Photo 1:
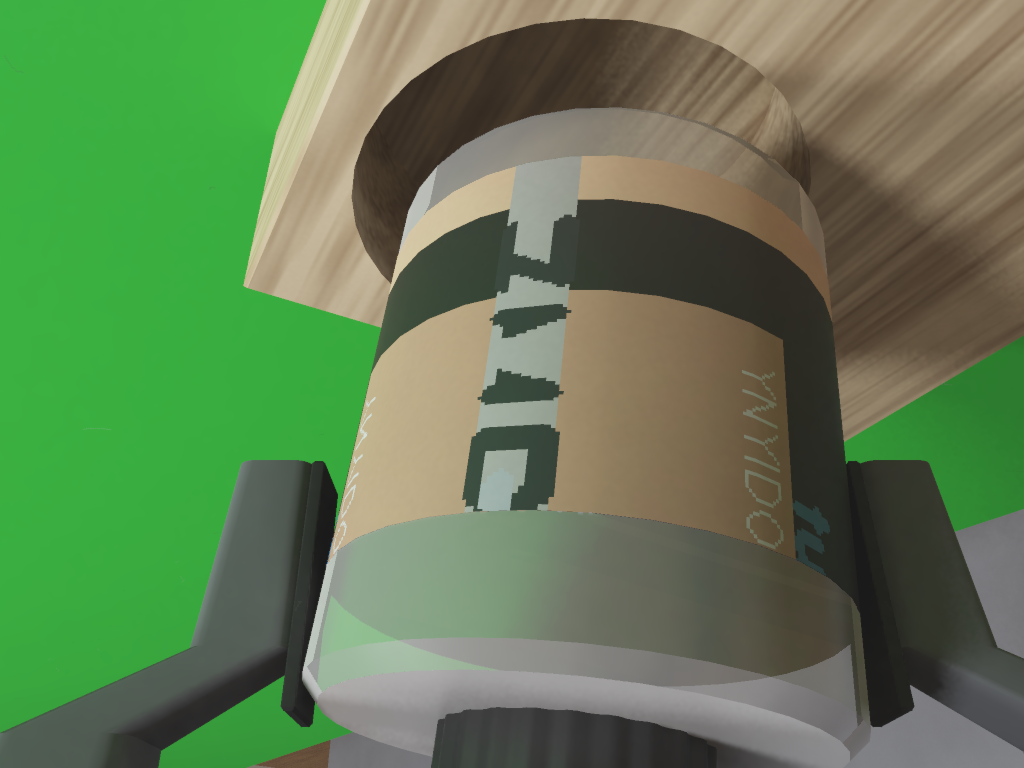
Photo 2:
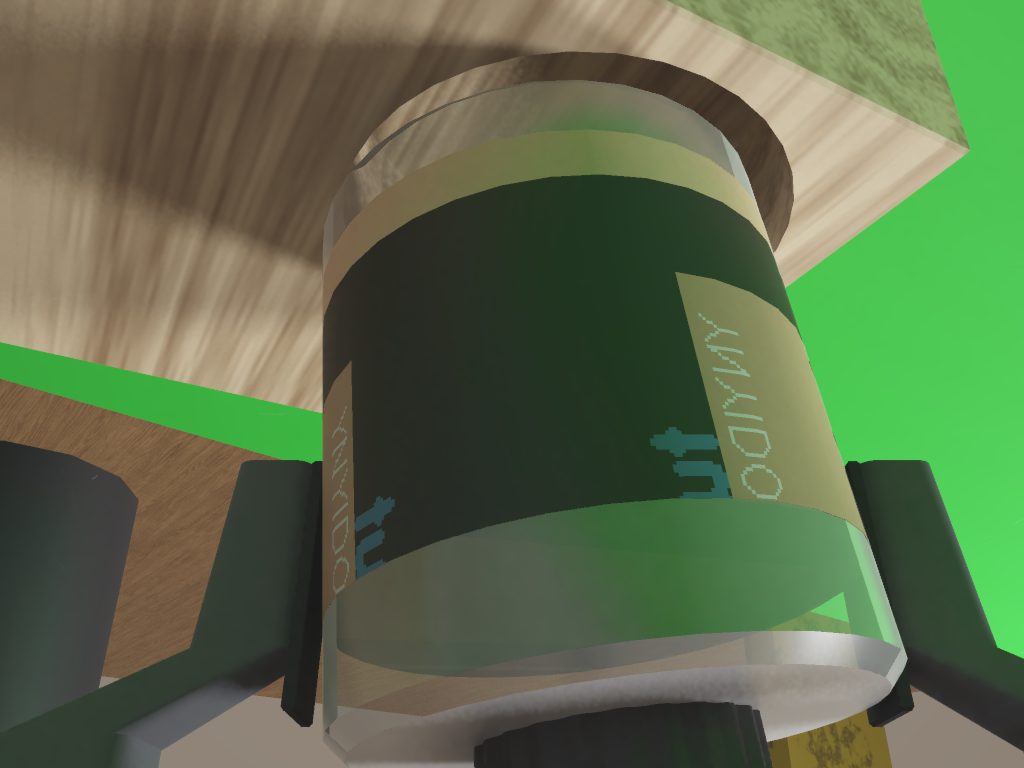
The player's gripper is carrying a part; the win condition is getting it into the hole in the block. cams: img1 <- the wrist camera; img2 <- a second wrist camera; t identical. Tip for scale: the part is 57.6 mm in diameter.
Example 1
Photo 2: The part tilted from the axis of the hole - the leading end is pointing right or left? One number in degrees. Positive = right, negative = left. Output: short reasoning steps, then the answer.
Leading end at (536, 239)
50 mm back along its center line: (593, 594)
If it were straight, that would be at (542, 600)
The difference has a component of 50.6 px right
At about 9.16 px/mm, that's 50.6 / 9.16 = 5.5 mm
Its back end leans asin(5.5 / 50) = 6° that way, so its leading end points left
Answer: -6
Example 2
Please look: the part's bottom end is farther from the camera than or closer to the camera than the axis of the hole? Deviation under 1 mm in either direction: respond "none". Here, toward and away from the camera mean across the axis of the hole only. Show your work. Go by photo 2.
Photo 2: leading end at (536, 239), hole at (565, 231)
Photo 1: leading end at (608, 259), hole at (578, 218)
Let g be the gap along the axis, d the offset away from photo 2's camera, and s the offset to the right in photo 2
s ≈ -4.1 mm
In photo 2 it looks 1.0 mm out along the axis: 0.78 g + 0.63 d + 0.01 s = 1.0
In photo 1 it looks 6.0 mm out along the axis: 0.72 g - 0.69 d - 0.03 s = 6.0
Solving: g = 4.5 mm, d = -3.9 mm
Answer: closer
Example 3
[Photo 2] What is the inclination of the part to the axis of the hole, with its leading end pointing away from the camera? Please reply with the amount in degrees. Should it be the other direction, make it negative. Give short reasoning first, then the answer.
If it were straight, the part would be seen about 51° from end-on
It's seen about 50° from end-on
Its back end leans 51 - 50 = 1° closer to the camera, so its leading end points farther from the camera
Answer: 1
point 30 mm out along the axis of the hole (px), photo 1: (588, 398)
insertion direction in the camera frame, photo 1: [0.00, -0.84, 0.55]
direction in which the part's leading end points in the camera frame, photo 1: [0.11, -0.85, 0.52]
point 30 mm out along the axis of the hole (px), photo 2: (572, 417)
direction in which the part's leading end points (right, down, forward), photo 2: [-0.11, -0.85, 0.51]
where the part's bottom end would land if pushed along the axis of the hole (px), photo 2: (536, 214)
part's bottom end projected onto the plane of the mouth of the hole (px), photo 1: (606, 236)
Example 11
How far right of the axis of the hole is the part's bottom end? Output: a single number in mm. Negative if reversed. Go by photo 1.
3.8
